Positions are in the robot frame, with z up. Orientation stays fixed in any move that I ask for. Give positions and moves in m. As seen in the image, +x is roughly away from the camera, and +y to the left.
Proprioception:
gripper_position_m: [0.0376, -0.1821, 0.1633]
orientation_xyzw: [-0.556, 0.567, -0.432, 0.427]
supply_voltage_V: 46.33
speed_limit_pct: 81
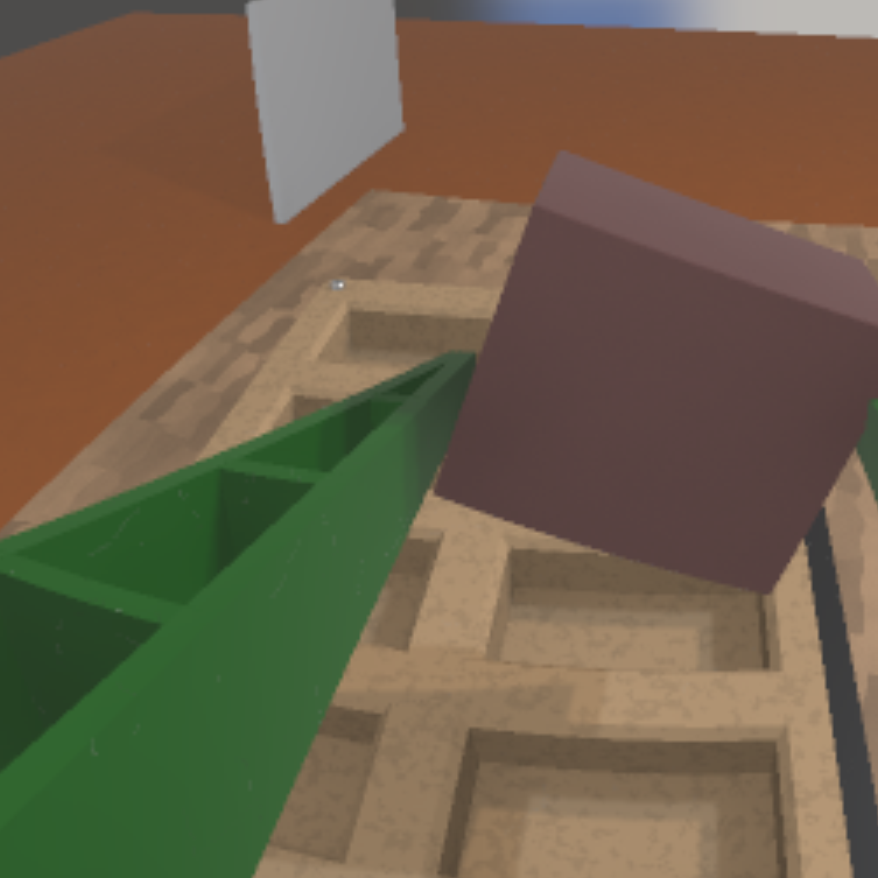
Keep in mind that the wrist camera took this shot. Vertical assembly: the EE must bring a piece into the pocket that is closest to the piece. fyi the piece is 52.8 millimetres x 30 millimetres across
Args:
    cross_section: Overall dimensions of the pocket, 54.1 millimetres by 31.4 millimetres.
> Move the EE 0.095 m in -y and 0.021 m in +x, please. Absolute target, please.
[0.0586, -0.2771, 0.1633]
